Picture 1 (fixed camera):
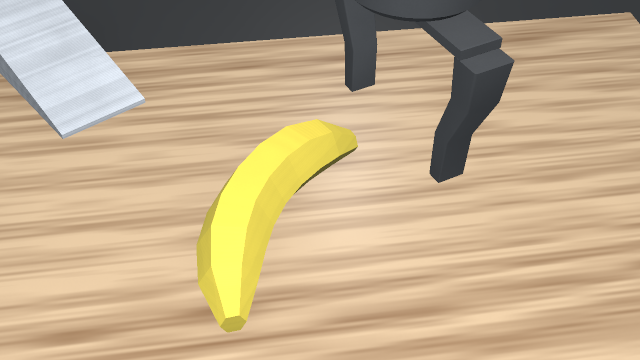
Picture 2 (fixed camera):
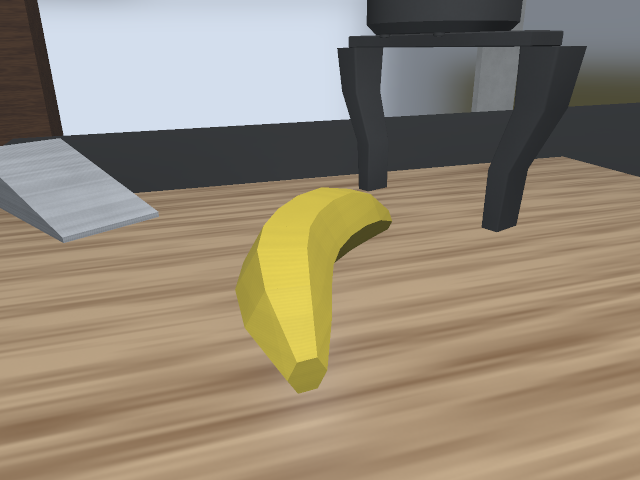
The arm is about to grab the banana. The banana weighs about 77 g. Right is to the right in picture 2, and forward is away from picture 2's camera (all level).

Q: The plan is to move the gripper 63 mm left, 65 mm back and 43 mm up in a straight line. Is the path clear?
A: Yes.
